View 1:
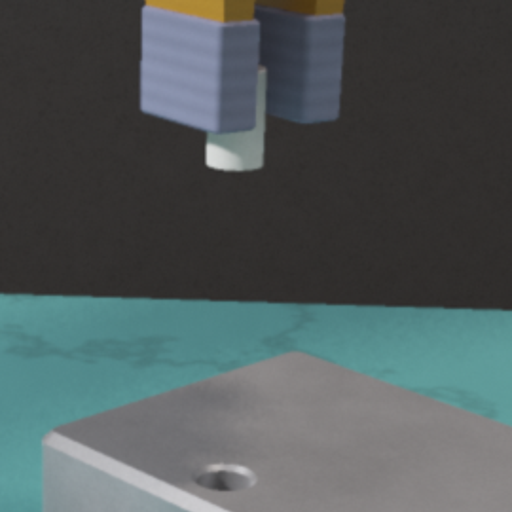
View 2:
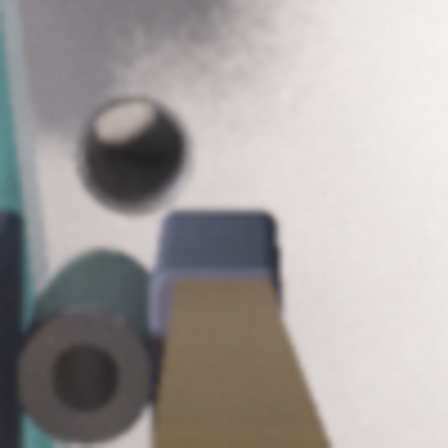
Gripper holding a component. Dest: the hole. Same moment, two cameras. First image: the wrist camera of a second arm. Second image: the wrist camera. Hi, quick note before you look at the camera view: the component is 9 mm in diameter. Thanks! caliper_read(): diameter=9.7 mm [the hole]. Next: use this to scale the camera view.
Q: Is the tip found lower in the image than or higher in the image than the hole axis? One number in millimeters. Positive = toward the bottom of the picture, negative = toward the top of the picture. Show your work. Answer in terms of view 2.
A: Tip at [100, 310], hole at [135, 156]
Gap along the axis ≈ 54.8 mm
Pushed straight in, it lands at [137, 148]
Its miss has a component of 8.2 px toward the top of the picture
Scale that way ≈ 10.54 px/mm
Offset = 8.2 / 10.54 = 0.8 mm
Answer: -0.8
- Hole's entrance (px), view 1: [224, 477]
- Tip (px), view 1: [234, 163]
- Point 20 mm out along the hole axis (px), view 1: [228, 369]
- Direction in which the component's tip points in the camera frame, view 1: [-0.04, 0.91, 0.41]
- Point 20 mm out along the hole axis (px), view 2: [123, 206]
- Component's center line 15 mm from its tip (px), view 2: [84, 377]
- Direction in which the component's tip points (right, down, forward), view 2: [0.00, 0.00, 1.00]
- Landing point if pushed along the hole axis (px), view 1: [222, 475]
